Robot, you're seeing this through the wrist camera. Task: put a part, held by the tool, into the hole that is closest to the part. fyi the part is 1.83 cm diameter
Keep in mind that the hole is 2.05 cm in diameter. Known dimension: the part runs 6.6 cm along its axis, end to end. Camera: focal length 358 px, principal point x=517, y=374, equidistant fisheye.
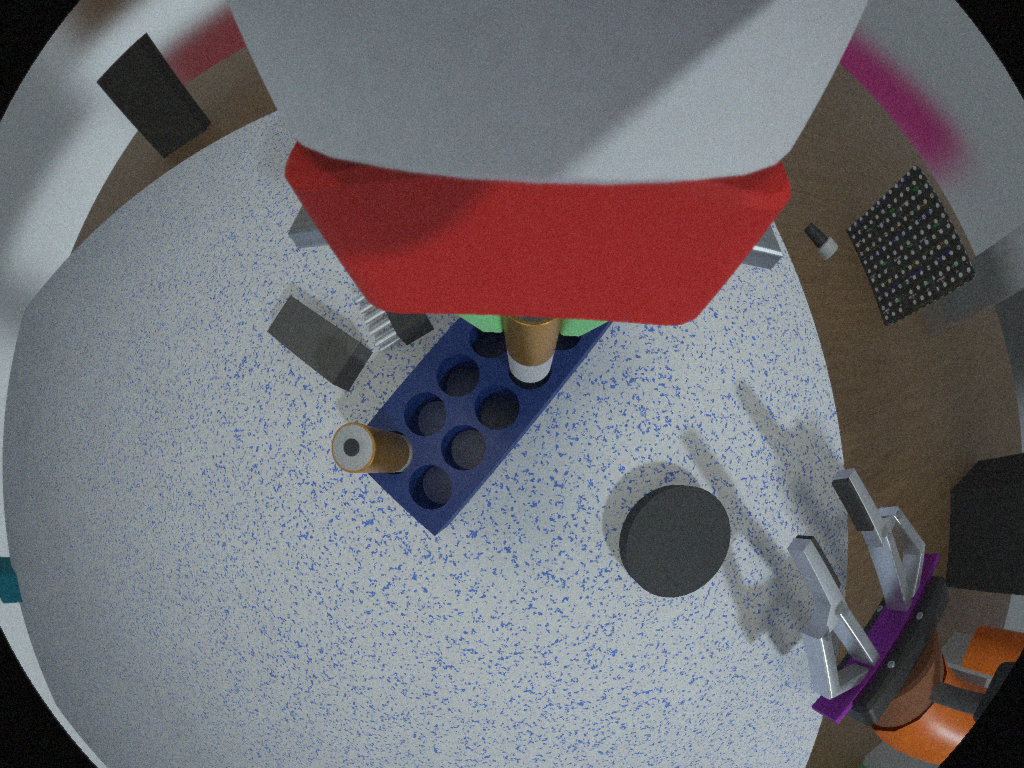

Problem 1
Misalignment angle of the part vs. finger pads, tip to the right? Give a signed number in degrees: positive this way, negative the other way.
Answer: 0
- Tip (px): x=530, y=362
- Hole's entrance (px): x=529, y=367
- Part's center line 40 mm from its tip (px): x=531, y=328
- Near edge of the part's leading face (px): x=529, y=382
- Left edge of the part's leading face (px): x=509, y=361
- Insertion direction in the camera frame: [0.02, 0.25, 0.97]
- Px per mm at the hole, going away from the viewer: 2.1
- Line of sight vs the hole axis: 15°
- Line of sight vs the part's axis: 16°
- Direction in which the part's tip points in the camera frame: [0.02, 0.25, 0.97]
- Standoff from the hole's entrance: 8.8 mm
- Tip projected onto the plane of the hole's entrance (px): x=529, y=367
